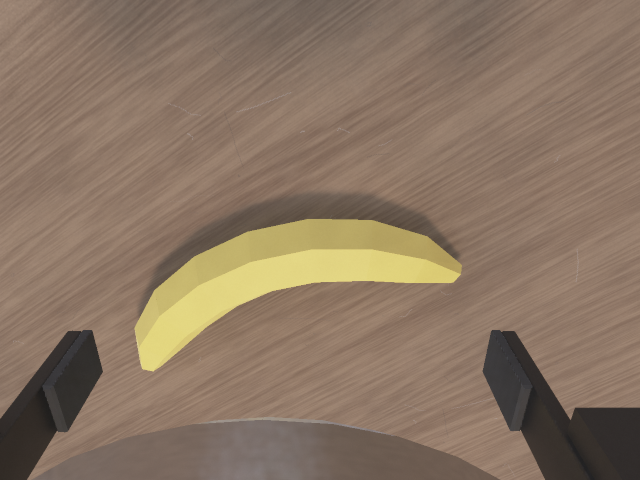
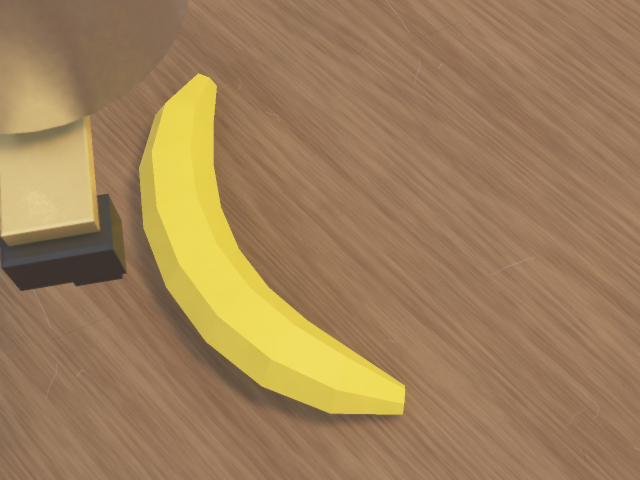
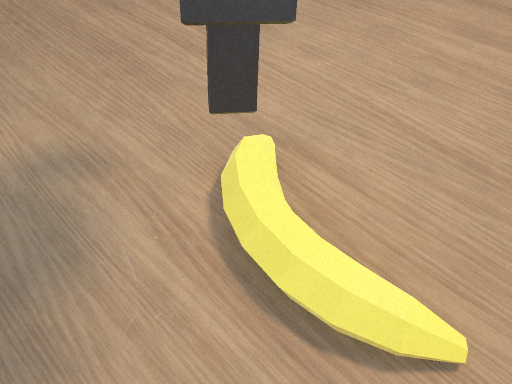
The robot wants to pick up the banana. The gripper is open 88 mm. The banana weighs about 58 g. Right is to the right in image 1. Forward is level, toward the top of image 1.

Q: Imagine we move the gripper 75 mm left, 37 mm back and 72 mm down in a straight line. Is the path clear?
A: No
